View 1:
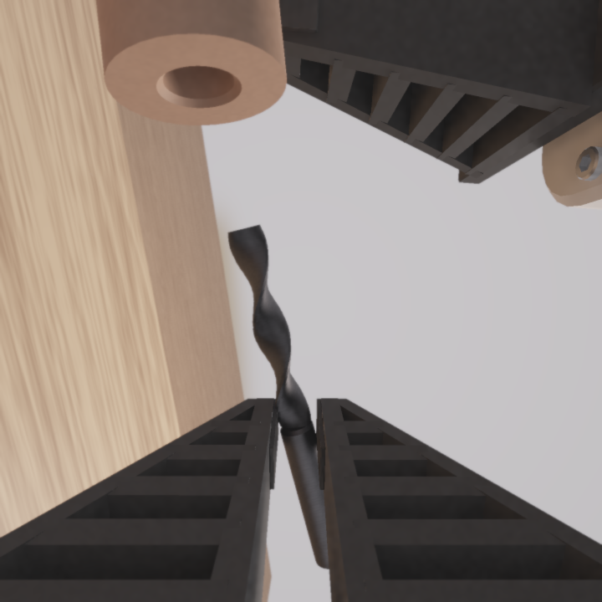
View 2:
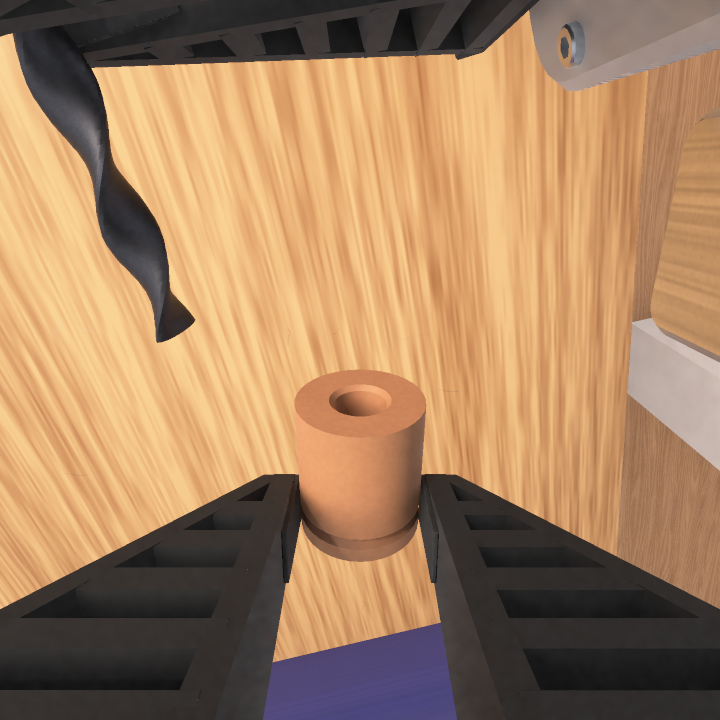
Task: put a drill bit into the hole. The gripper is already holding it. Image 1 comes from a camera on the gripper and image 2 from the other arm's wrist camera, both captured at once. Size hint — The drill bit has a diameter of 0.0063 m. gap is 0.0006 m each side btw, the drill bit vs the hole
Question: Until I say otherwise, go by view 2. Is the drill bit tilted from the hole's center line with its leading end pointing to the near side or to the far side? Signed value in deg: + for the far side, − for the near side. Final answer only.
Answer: 6
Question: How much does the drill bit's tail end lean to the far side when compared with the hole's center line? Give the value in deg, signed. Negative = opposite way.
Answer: -6
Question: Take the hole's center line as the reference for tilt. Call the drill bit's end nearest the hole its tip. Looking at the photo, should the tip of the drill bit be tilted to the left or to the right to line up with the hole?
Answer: To the left.
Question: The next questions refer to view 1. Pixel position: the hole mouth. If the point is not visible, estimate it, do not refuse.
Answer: x=200, y=89
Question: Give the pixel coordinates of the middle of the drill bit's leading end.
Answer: x=244, y=228
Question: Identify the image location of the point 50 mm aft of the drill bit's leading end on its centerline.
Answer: x=312, y=486
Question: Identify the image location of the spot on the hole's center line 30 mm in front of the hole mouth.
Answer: x=228, y=362
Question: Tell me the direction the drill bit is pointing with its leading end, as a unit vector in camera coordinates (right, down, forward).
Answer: [-0.23, -0.95, -0.20]
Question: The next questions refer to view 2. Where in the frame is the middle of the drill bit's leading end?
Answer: x=176, y=330
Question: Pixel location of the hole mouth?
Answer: x=360, y=399
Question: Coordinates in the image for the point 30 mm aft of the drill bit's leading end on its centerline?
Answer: x=60, y=76
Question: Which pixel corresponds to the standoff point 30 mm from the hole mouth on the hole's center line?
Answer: x=361, y=180
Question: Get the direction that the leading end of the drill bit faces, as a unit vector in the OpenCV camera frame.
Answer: [0.18, 0.81, 0.55]
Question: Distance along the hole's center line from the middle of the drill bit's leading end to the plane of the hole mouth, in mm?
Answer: 11.2 mm
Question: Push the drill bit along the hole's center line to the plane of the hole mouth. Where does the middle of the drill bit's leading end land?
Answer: x=188, y=402
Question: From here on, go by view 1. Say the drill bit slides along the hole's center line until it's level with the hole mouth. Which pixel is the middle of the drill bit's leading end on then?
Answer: x=237, y=161
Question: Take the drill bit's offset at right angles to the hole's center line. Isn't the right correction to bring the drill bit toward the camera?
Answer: Yes
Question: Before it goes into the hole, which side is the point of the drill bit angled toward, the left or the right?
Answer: It's angled toward the left.
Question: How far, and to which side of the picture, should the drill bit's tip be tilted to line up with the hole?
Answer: 9° to the right
